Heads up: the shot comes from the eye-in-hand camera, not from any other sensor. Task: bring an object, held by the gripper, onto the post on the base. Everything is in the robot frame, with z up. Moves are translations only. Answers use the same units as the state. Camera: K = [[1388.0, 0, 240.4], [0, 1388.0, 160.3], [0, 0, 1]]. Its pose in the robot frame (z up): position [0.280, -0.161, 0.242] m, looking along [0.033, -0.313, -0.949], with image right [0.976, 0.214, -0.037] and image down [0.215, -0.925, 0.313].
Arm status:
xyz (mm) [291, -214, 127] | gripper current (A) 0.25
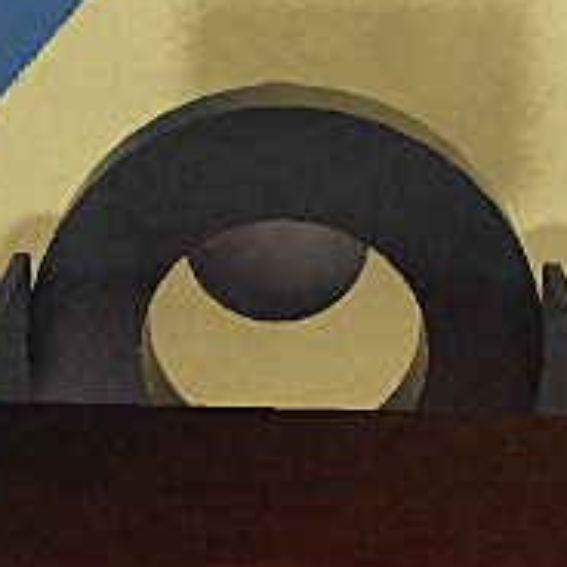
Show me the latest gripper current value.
0.25 A
